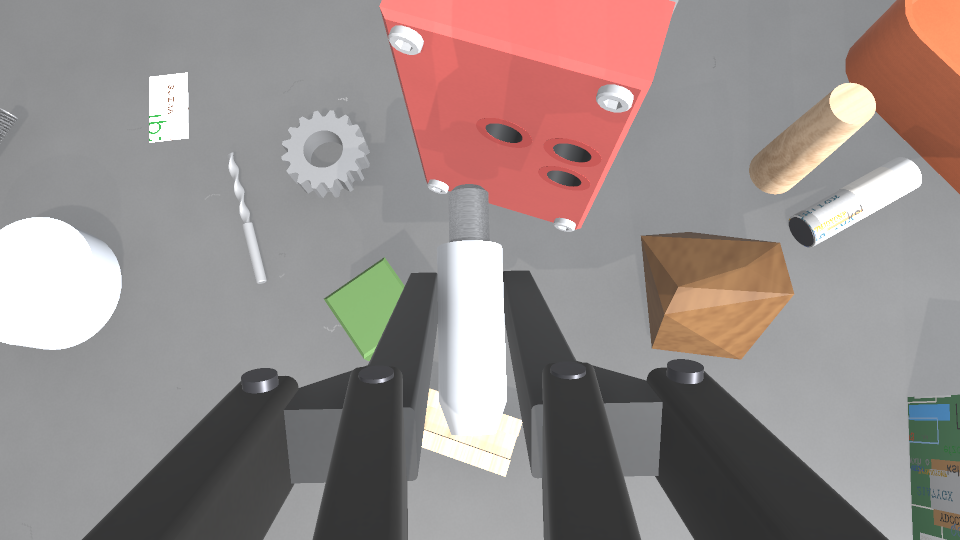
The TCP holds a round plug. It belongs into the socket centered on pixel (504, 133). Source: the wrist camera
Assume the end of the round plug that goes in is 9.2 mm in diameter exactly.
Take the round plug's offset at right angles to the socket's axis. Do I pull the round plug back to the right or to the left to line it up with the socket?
right

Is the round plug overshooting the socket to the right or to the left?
left

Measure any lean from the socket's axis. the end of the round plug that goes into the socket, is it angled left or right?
left

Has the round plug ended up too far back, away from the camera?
No

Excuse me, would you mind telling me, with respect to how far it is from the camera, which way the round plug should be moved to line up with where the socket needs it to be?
Farther from the camera

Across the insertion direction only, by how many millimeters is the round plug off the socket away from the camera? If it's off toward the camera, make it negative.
-5.4 mm
